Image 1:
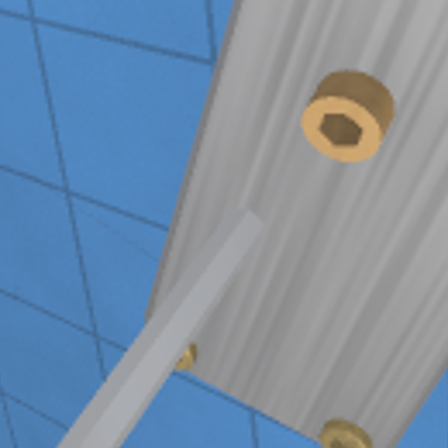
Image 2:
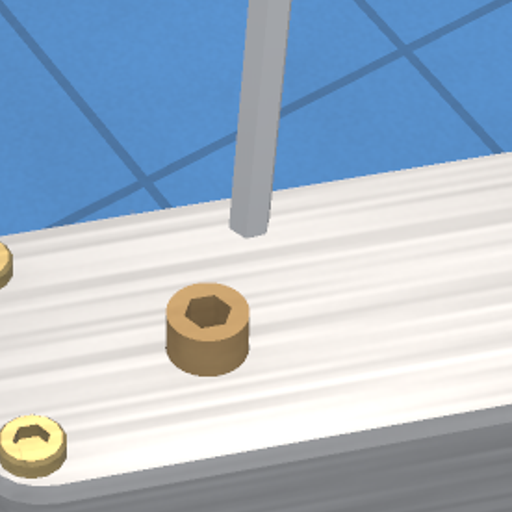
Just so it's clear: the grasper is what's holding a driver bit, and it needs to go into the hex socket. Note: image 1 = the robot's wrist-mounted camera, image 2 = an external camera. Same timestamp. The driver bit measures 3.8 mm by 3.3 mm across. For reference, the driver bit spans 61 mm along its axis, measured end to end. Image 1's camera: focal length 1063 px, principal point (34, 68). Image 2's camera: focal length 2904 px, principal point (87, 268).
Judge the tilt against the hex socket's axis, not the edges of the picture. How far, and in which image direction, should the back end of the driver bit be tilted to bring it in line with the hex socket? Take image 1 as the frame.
4.1° to the right

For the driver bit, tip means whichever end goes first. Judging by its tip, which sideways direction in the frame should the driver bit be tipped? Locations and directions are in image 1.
Left

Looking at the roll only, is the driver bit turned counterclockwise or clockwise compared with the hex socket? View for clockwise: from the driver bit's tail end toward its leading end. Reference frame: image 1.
counterclockwise

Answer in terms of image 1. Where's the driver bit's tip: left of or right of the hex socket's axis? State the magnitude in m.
left, 0.0033 m

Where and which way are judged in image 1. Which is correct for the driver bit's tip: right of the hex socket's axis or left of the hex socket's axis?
left

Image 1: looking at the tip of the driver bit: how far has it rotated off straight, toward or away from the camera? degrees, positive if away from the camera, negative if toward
-1.8°

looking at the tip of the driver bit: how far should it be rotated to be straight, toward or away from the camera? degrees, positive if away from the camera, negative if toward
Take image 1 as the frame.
+1.8°

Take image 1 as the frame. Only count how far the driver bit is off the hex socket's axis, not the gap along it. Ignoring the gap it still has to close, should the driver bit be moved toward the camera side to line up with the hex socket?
Yes
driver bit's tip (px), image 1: (247, 221)
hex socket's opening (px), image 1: (340, 130)
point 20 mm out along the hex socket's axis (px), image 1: (265, 271)
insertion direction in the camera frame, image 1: [0.50, -0.55, 0.67]
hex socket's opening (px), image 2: (207, 311)
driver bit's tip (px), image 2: (248, 225)
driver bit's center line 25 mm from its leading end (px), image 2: (269, 14)
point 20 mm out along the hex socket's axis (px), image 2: (210, 147)
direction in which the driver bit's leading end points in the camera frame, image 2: [-0.02, 0.67, 0.74]
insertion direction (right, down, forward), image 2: [0.02, 0.72, 0.69]
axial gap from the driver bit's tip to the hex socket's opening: 0.0135 m
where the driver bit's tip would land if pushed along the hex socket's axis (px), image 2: (245, 333)
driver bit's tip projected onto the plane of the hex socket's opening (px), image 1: (298, 133)

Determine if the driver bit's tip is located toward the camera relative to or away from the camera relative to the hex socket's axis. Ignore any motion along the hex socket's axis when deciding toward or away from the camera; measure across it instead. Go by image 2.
toward

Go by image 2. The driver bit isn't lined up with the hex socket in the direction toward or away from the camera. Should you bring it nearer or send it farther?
Farther
